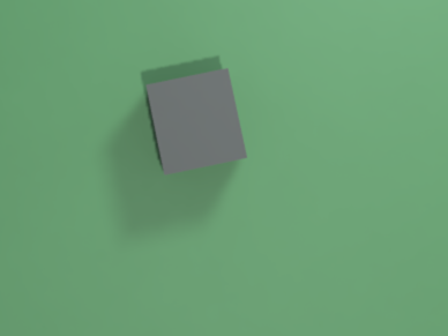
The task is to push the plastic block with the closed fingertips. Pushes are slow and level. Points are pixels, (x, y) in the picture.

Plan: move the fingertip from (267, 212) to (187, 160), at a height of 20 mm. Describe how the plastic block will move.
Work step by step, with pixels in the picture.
In the picture, it goes mostly left.
The center of mass is at (195, 122).
The push's line passes below the center of mass.
Pushing left, below the center of mass, turns it clockwise.
Answer: It slides, and turns clockwise by about 20° (seen from above).
